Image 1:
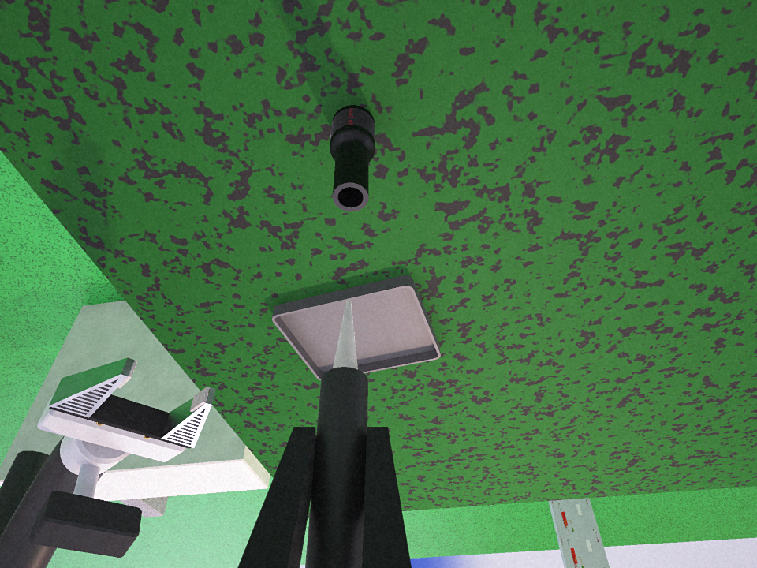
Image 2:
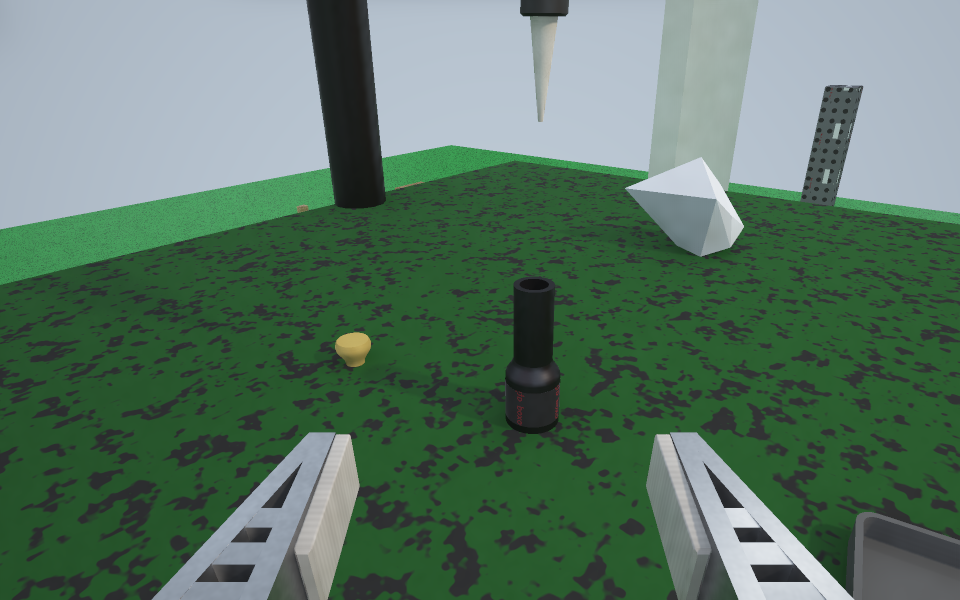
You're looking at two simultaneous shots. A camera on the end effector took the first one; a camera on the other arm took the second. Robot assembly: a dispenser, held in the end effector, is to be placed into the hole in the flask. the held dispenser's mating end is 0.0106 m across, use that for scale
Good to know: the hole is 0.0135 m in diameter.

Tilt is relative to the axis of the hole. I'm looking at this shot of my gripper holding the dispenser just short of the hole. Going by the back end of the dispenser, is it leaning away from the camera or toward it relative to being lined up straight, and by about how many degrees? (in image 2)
Toward the camera, 2.0°
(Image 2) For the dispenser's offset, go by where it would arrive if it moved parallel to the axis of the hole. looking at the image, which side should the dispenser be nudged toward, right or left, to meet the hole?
left
